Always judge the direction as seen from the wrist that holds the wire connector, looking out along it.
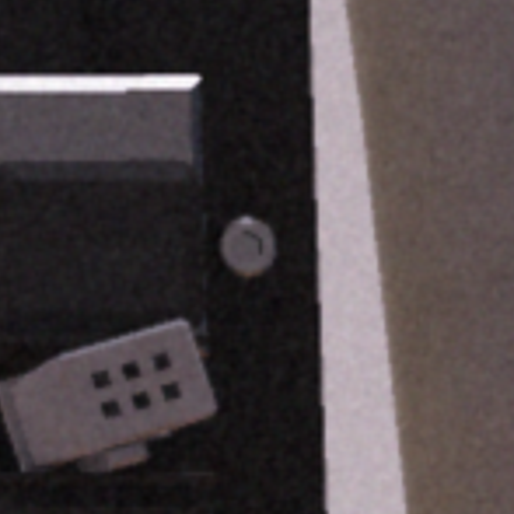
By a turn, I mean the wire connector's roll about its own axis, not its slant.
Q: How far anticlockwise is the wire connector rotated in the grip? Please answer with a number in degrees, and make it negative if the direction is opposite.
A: -17
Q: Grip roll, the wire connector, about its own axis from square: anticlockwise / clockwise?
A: Clockwise
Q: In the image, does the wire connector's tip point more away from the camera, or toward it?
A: Toward
